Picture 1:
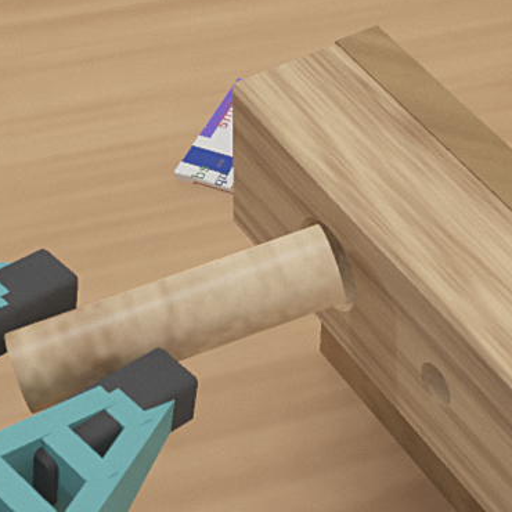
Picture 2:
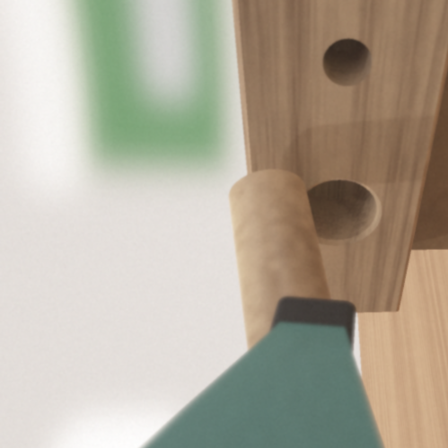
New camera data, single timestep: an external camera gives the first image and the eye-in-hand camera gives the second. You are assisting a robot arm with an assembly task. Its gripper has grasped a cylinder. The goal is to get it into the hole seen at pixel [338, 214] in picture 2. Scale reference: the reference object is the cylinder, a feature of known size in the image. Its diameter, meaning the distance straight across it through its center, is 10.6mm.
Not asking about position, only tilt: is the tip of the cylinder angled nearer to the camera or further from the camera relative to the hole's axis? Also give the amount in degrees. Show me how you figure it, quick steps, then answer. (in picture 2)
If it were straight, the cylinder would be seen about 38° from end-on
It's seen about 53° from end-on
Its rear end leans 53 - 38 = 15° further from the camera, so its tip points nearer to the camera
=> 15° nearer

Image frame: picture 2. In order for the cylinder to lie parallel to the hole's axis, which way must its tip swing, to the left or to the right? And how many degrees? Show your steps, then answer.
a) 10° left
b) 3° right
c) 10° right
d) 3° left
Tip at (267, 194)
10 mm back along its center line: (278, 255)
If it were straight, that would be at (263, 244)
The difference has a component of 14.2 px to the right
At about 8.09 px/mm, that's 14.2 / 8.09 = 1.8 mm
Its rear end leans asin(1.8 / 10) = 10° that way, so its tip points to the left
=> c

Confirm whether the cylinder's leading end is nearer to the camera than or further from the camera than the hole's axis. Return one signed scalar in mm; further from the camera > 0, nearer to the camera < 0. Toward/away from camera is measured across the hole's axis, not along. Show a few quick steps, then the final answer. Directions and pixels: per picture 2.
Picture 2: tip at (267, 194), hole at (338, 214)
Picture 1: tip at (331, 263), hole at (327, 264)
Let g be the gap along the axis, d the offset away from picture 2's camera, and s the offset to the right in picture 2
s ≈ -10.4 mm
In picture 2 it looks -3.6 mm out along the axis: 0.65 g + 0.76 d + 0.08 s = -3.6
In picture 1 it looks -0.5 mm out along the axis: 0.91 g + 0.25 d + 0.32 s = -0.5
Solving: g = 5.4 mm, d = -8.2 mm
=> -8.2
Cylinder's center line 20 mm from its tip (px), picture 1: (183, 315)
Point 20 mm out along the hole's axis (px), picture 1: (201, 322)
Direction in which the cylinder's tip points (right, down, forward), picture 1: [0.93, -0.32, 0.18]
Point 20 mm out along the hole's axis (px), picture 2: (346, 314)
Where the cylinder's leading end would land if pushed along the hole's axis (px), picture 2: (269, 172)
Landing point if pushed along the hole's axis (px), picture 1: (364, 247)

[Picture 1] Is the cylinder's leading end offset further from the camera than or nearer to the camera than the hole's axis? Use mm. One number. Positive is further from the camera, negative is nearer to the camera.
-13.2

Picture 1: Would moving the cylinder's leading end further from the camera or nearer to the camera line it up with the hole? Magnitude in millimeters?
13.2 mm further
